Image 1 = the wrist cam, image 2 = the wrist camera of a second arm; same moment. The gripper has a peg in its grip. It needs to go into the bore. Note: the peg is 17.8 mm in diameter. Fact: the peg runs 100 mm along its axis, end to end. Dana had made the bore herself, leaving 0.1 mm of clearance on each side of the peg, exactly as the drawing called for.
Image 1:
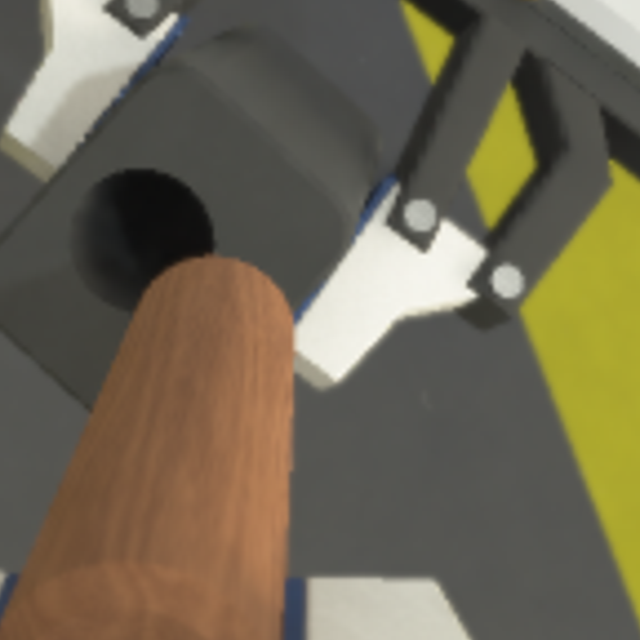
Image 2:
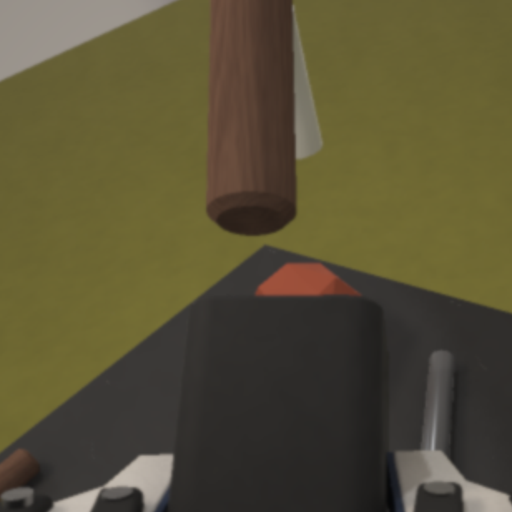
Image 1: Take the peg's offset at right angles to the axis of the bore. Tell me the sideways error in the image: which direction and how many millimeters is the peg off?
Right, 12 mm
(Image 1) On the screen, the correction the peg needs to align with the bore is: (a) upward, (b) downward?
(a) upward
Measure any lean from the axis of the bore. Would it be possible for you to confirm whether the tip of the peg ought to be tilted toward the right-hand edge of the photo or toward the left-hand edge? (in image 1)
It ought to be tilted toward the right-hand edge.
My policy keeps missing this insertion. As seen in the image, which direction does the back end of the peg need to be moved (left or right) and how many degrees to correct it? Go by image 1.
Left, 4 degrees
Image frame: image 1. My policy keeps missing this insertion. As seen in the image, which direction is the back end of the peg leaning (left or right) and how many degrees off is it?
Right, 4 degrees
